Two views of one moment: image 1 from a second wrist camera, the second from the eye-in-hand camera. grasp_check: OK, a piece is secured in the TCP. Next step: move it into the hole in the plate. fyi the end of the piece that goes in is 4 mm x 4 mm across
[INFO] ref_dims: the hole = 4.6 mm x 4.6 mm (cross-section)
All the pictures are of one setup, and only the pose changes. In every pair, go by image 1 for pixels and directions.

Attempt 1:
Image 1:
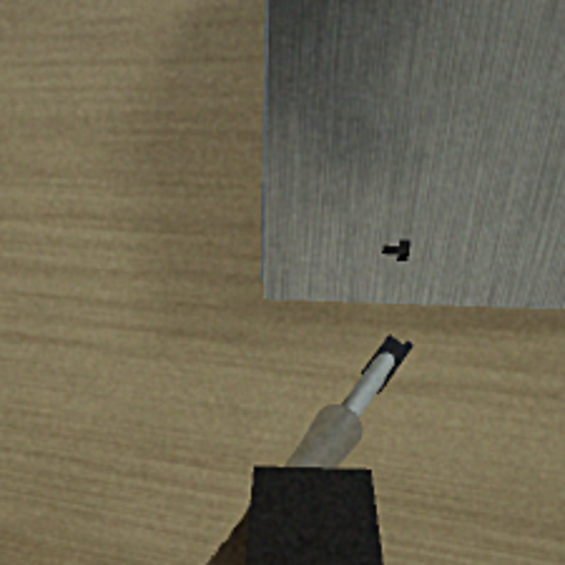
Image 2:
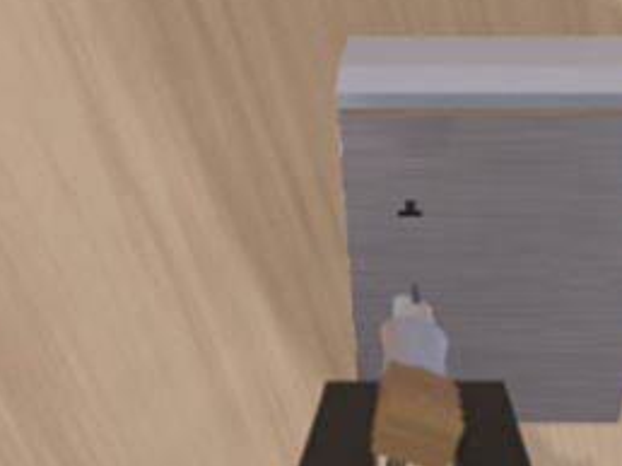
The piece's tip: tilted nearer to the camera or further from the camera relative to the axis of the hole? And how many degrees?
Further, 7 deg
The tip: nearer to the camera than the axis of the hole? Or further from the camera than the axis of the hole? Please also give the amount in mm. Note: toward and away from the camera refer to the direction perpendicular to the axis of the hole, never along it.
Nearer, 1 mm
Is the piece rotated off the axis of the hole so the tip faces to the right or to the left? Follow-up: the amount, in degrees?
Right, 28 deg
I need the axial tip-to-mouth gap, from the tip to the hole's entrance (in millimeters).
23 mm

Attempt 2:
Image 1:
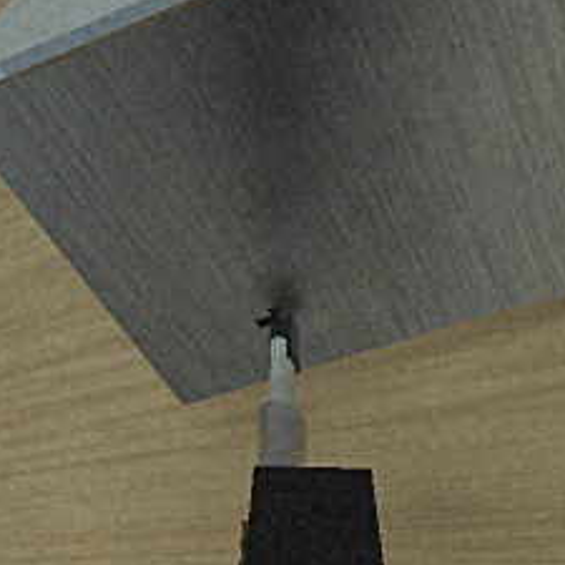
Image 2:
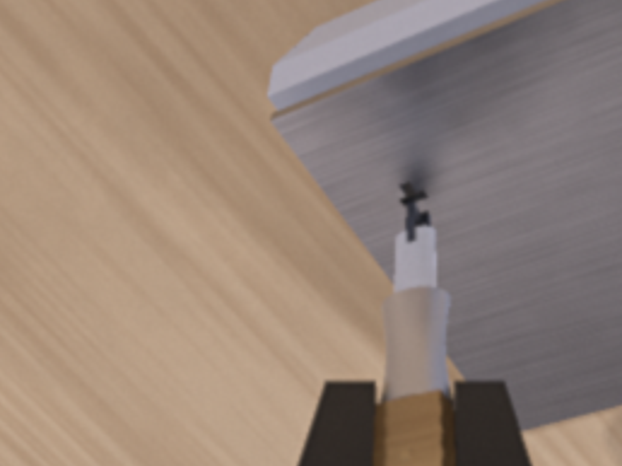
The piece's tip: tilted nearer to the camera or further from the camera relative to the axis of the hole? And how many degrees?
0 deg
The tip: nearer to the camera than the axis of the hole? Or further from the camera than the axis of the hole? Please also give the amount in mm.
Nearer, 1 mm
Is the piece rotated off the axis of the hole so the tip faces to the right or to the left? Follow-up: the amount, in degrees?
0 deg
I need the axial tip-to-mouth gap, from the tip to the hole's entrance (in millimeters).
2 mm
